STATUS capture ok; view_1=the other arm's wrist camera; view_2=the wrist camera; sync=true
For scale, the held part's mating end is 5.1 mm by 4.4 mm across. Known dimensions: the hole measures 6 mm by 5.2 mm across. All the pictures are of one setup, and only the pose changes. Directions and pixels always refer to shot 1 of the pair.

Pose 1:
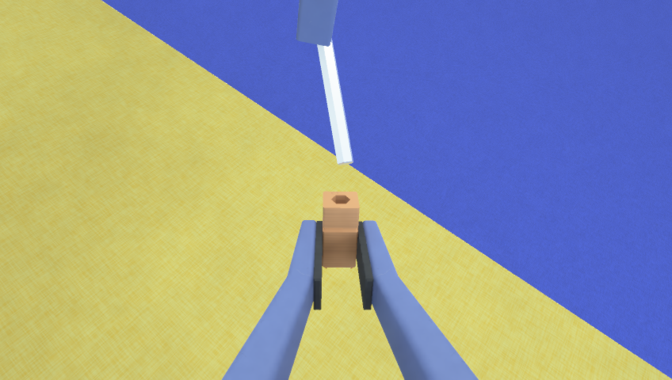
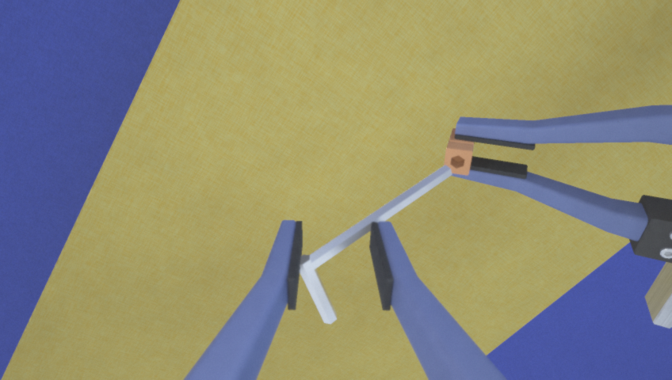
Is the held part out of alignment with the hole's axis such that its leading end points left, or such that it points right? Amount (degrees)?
Right, 12°
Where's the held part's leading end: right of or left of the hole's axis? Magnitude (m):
Right, 0.0011 m
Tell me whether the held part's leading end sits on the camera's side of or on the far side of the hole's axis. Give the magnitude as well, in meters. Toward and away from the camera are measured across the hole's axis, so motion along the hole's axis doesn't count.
Far side, 0.0028 m

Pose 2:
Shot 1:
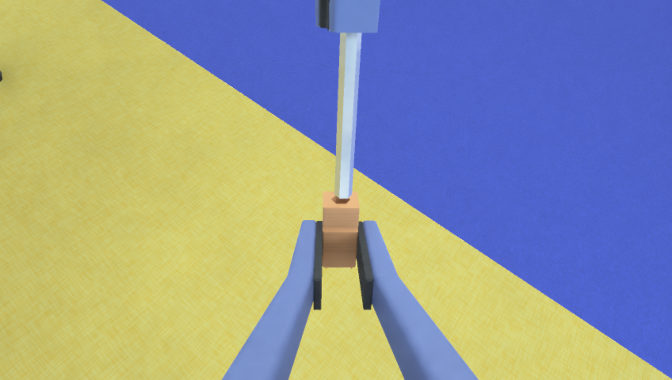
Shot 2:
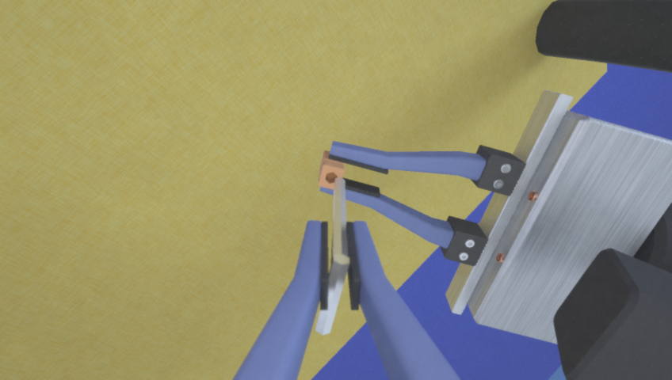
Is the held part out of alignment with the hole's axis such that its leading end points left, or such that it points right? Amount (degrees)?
0°
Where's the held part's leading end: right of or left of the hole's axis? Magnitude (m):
Right, 0.0007 m
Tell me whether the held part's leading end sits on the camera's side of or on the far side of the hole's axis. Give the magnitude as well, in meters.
Camera's side, 0.0037 m

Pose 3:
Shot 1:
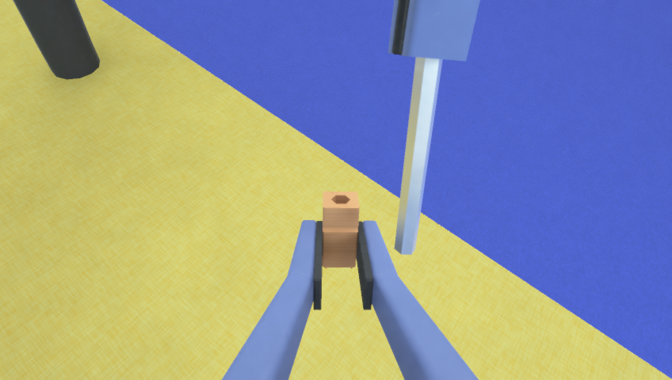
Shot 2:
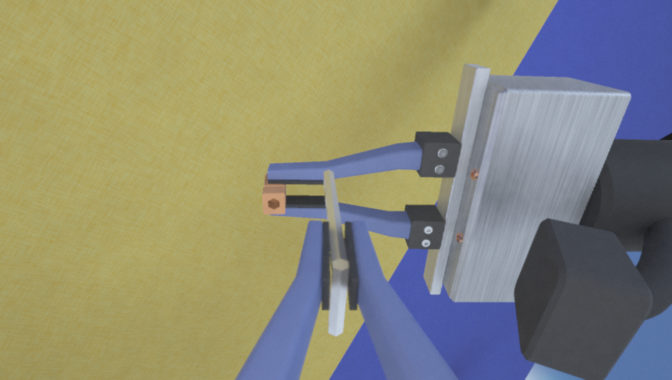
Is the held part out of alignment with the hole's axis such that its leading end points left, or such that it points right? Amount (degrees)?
Right, 1°
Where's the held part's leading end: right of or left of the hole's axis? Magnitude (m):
Right, 0.0183 m
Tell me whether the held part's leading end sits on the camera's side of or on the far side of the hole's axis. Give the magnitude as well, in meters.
Camera's side, 0.0221 m

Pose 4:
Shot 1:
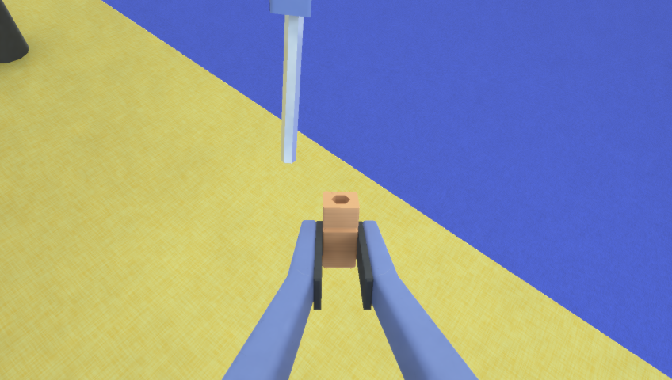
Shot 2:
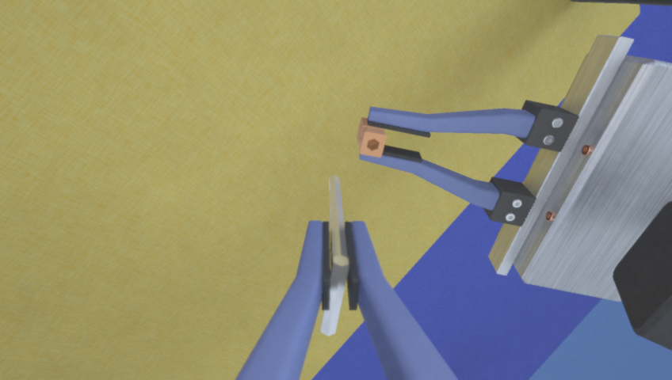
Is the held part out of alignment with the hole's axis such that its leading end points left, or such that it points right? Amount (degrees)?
Left, 4°
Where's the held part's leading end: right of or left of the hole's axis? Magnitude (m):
Left, 0.0168 m
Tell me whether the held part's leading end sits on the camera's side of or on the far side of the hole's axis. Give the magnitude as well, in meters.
Far side, 0.0152 m

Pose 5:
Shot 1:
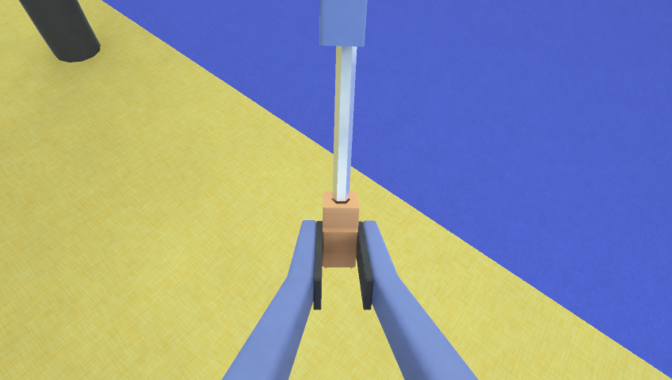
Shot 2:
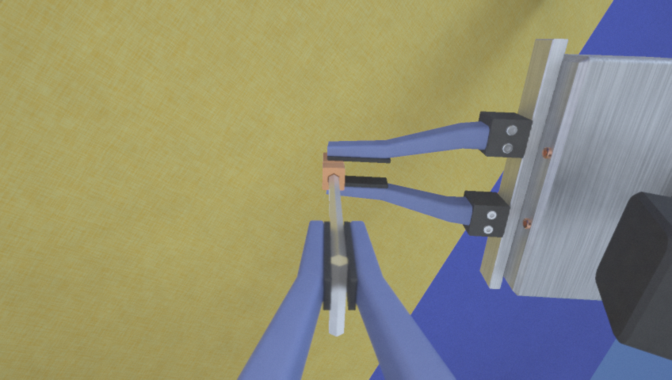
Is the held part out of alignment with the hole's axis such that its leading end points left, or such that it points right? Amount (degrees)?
0°
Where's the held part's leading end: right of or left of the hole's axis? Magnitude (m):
0.0000 m
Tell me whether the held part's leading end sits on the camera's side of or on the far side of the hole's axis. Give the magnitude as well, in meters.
0.0000 m
